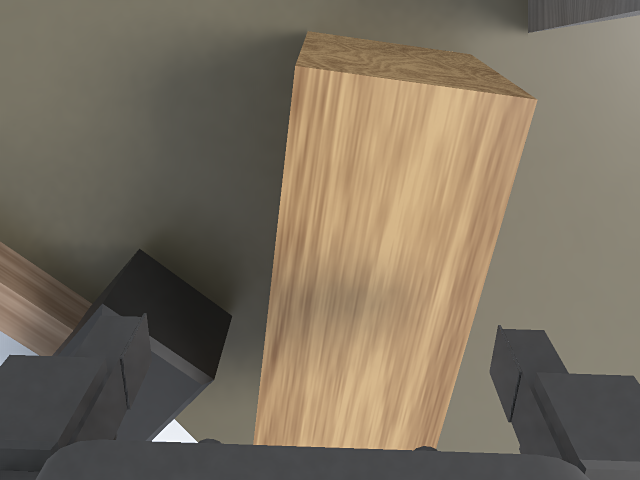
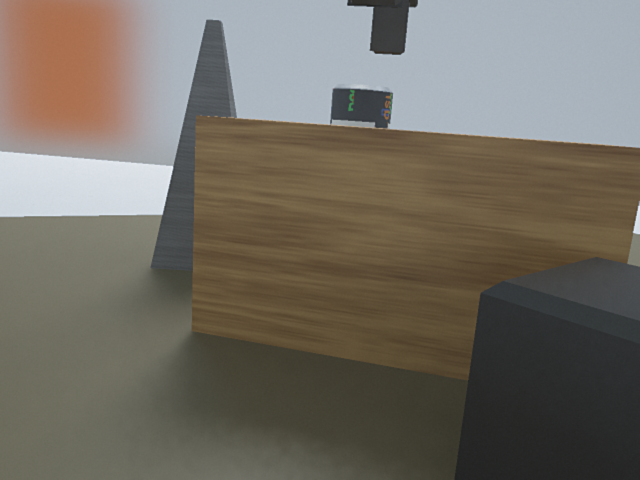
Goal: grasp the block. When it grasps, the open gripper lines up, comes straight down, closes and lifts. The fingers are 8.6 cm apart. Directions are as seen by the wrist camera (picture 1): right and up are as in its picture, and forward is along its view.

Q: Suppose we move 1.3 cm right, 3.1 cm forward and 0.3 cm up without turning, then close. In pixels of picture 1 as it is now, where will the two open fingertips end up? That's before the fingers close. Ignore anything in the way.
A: (222, 308) and (506, 318)

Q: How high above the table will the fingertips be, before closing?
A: 8.2 cm

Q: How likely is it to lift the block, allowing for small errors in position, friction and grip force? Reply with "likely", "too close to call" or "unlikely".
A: too close to call

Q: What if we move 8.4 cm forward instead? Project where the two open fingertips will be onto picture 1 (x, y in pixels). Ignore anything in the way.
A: (211, 302) and (430, 309)
